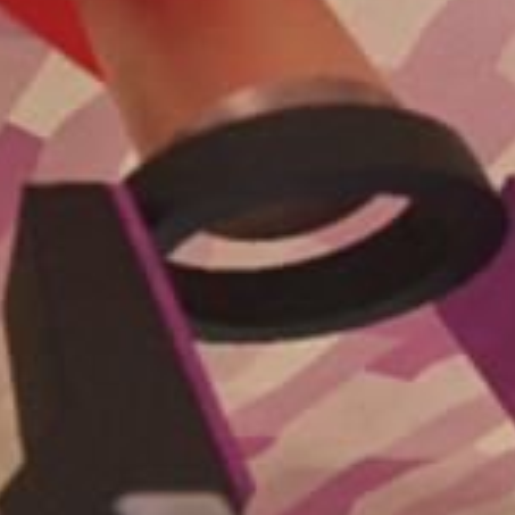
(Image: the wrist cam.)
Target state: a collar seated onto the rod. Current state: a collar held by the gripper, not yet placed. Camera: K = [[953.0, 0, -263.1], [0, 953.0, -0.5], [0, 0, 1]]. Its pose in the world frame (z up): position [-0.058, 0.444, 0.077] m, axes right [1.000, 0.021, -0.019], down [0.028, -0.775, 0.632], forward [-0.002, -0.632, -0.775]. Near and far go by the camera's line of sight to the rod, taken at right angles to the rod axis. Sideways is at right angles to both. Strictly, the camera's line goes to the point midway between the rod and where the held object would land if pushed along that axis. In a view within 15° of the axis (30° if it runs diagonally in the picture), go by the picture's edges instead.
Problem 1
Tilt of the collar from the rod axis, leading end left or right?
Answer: Right
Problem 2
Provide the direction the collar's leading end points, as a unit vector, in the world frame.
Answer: [0.00, 0.13, -0.99]
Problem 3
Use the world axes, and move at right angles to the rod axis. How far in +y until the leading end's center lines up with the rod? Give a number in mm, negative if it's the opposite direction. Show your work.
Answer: Move right ≈ 2.2 mm, along [0.80, 0.59, 0.00]
Move away from the camera ≈ -0.1 mm, along [0.59, -0.80, 0.00]
y: 2.2 × 0.59 + -0.1 × -0.8 = 1.4 mm
=> 1.4
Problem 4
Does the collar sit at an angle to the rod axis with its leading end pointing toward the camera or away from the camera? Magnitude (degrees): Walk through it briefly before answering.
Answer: Leading end at (273, 205)
10 mm back along its center line: (313, 303)
If it were straight, that would be at (320, 295)
The difference has a component of 6.2 px away from the camera
At about 6.17 px/mm, that's 6.2 / 6.17 = 1.0 mm
Its tail end leans asin(1.0 / 10) = 6° that way, so its leading end points toward the camera
=> 6° toward
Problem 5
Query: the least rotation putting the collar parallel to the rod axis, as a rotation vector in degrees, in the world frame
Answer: [-7, 0, 0]
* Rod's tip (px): (286, 179)
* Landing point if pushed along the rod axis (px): (263, 188)
